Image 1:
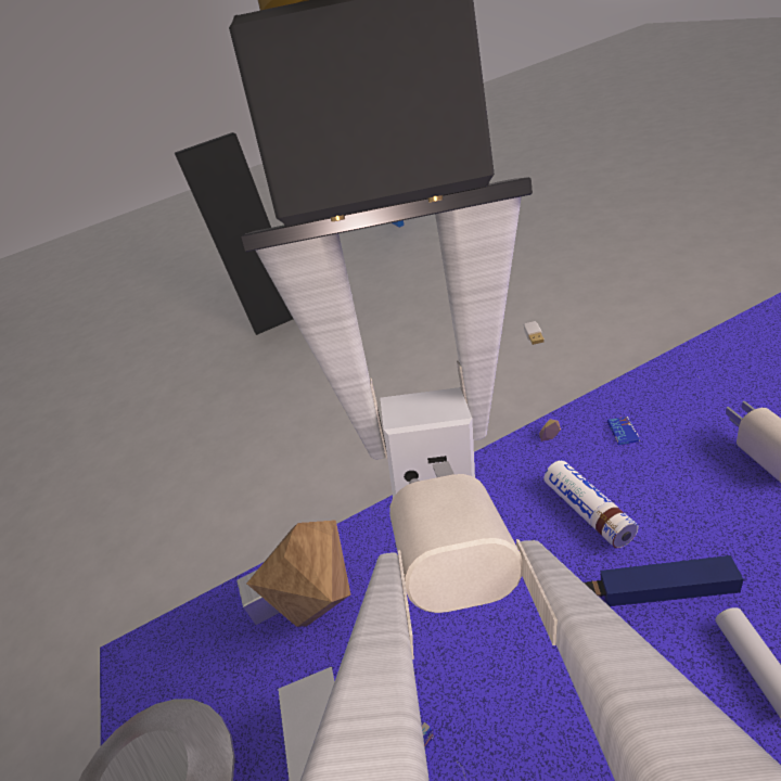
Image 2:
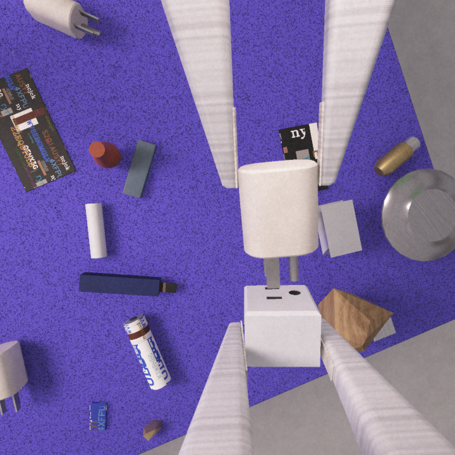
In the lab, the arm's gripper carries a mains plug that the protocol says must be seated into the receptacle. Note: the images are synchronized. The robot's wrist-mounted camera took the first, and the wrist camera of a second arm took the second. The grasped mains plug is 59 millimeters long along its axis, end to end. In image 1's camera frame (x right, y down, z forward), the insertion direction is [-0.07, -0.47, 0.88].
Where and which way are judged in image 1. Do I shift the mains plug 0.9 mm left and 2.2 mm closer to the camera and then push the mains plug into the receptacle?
No. That move goes the wrong way. Swing the mains plug's back end 4.1 deg left and 7.4 deg farther from the camera, pivoting on its leading end. Shift the mains plug 0.9 mm left and 2.2 mm farther from the camera. Then guide it straight in.

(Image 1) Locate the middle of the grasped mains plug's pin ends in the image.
(429, 480)

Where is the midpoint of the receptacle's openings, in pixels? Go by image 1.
(425, 474)

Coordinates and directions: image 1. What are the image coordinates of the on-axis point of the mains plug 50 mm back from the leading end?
(458, 560)

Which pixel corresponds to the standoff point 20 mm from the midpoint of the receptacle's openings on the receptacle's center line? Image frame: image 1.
(432, 506)

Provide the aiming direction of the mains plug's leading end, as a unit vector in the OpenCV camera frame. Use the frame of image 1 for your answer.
[-0.12, -0.34, 0.93]

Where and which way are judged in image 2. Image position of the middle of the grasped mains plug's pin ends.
(282, 280)

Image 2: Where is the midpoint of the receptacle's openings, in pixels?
(283, 292)

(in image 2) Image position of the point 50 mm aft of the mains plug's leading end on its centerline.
(277, 183)

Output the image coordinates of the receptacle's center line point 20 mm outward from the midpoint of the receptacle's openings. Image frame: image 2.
(283, 255)

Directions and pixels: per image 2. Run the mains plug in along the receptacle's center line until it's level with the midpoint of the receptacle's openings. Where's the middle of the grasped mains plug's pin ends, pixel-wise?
(282, 294)

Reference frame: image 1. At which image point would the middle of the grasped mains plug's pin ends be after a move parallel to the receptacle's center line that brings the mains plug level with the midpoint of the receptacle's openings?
(427, 469)

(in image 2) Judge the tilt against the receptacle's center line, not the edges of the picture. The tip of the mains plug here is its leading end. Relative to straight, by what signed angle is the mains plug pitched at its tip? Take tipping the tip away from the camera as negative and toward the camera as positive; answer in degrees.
-8.0°
